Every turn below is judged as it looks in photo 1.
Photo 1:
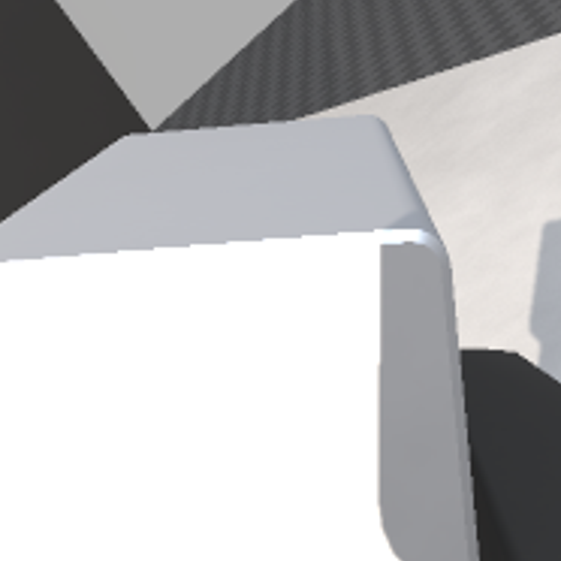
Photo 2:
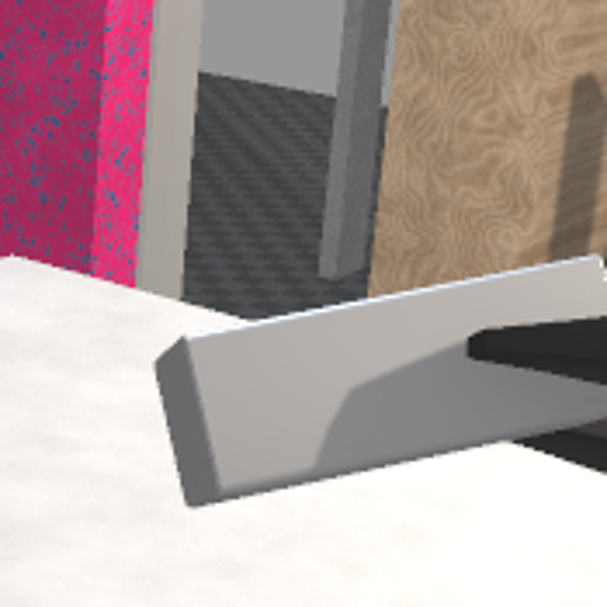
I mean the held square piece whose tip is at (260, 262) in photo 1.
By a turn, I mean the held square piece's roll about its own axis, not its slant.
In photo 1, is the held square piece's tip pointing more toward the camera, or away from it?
away
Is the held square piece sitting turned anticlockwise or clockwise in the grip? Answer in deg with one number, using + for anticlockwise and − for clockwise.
5
